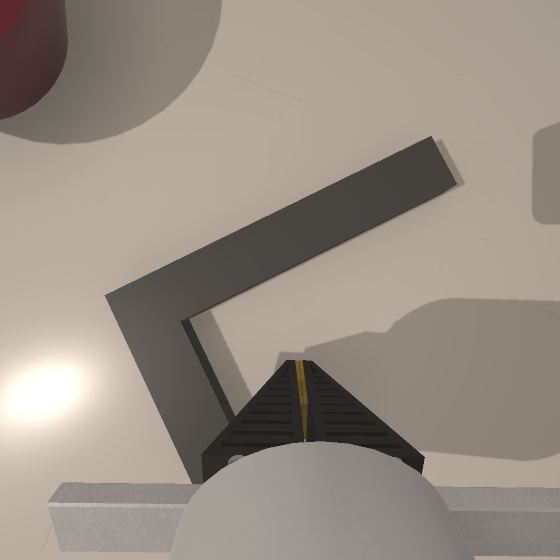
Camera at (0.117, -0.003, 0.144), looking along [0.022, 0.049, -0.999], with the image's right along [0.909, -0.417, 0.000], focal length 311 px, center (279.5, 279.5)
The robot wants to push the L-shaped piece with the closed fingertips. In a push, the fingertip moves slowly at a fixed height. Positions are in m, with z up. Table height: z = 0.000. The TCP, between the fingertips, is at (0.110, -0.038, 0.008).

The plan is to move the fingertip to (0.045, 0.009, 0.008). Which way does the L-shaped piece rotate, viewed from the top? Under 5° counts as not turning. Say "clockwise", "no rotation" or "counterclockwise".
clockwise
